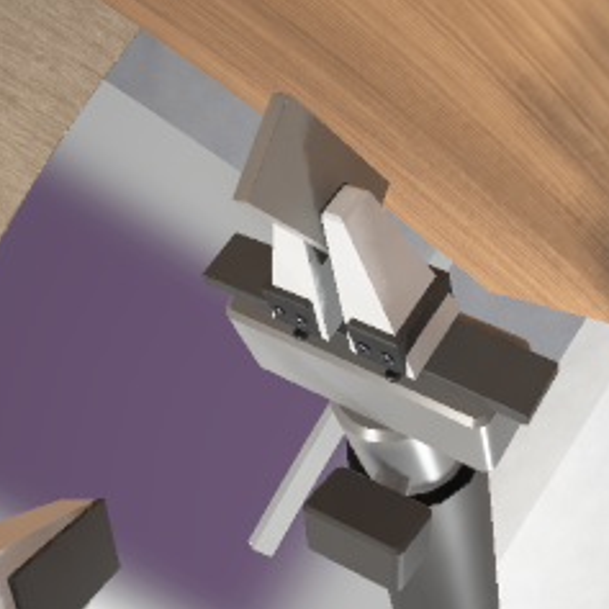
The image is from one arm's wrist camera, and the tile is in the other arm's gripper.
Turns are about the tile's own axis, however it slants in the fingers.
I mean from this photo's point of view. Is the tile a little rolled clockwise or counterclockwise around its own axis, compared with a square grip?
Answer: counterclockwise
